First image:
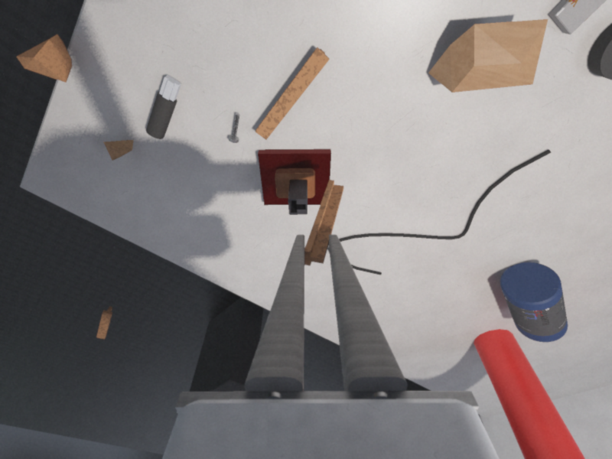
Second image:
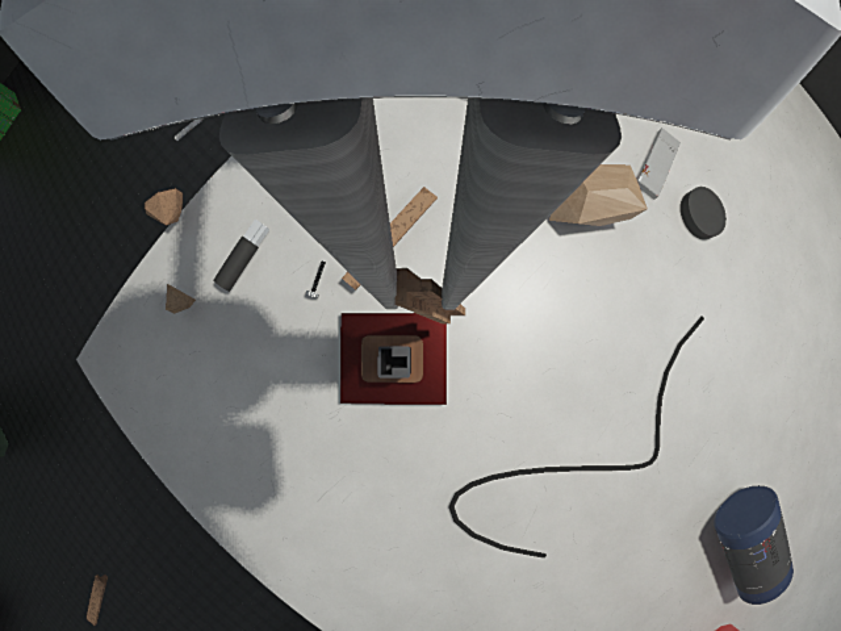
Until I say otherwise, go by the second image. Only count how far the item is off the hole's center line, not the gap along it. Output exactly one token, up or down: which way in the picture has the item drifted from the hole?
up
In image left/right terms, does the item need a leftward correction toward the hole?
Yes
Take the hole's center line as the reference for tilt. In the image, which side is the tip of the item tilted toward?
Right
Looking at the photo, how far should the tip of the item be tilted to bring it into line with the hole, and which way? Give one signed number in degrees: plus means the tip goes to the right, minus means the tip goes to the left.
-14°
